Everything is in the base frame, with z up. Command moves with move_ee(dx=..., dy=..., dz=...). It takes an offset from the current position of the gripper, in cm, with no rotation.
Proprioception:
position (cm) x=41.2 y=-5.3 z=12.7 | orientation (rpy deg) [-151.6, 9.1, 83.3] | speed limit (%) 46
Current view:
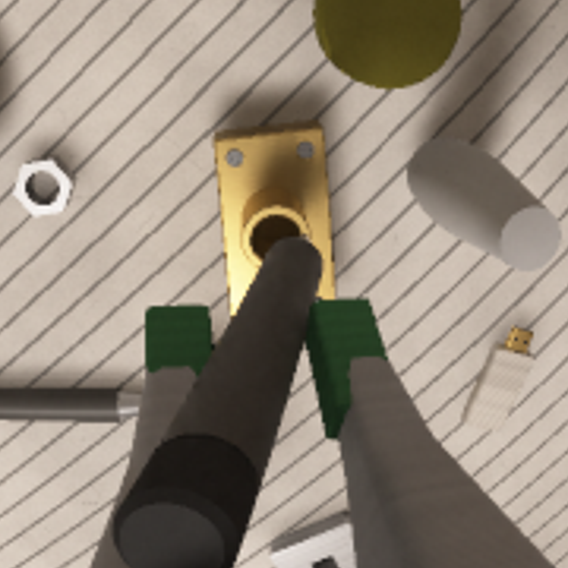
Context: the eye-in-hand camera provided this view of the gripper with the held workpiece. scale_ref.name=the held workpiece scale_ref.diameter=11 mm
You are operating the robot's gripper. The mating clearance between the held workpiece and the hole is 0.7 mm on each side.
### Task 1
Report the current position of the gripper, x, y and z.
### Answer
x=41.2 y=-5.3 z=12.7

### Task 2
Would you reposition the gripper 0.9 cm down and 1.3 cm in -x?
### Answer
move_ee(dx=-1.3, dy=0.0, dz=-0.9)

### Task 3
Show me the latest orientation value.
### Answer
[-151.6, 9.1, 83.3]
